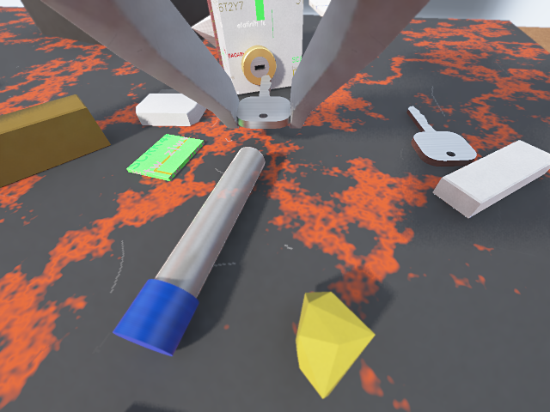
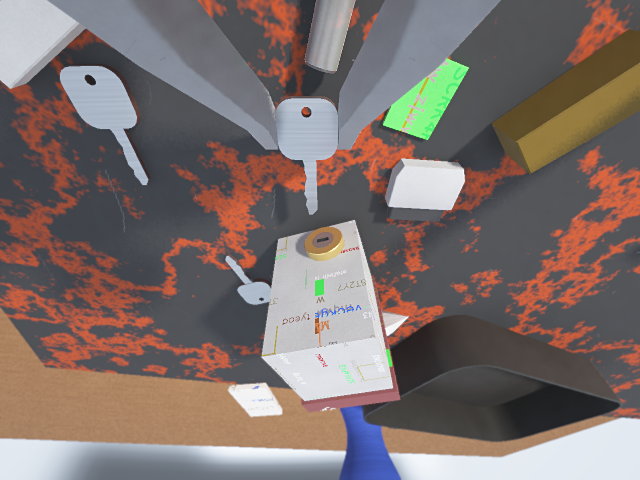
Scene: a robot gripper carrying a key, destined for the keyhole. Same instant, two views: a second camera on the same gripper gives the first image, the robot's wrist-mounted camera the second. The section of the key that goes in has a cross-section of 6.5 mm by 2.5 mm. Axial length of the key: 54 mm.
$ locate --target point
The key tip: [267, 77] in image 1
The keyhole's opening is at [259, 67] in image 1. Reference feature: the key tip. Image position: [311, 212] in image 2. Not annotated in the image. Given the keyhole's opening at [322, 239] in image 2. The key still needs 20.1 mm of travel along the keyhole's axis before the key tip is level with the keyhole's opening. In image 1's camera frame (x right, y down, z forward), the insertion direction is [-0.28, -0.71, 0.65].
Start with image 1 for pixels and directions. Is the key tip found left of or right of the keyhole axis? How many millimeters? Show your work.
Leading end at [267, 77], keyhole at [259, 67]
Gap along the axis ≈ 20.1 mm
Pushed straight in, it lands at [259, 65]
Its miss has a component of 0.0 px left
Scale that way ≈ 1.53 px/mm
Offset = 0.0 / 1.53 = 0.0 mm
Answer: 0.0 mm
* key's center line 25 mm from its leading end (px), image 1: [265, 95]
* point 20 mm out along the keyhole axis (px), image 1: [267, 78]
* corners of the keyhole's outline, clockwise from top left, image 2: [317, 239], [328, 236], [328, 239], [317, 242]
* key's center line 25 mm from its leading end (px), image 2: [309, 167]
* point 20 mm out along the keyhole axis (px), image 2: [311, 211]
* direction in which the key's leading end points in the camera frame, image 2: [0.00, 0.74, 0.67]
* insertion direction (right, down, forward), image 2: [0.28, 0.71, 0.65]
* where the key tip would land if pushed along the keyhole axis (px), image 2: [322, 240]
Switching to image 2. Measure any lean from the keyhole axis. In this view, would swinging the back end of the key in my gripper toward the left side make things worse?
No
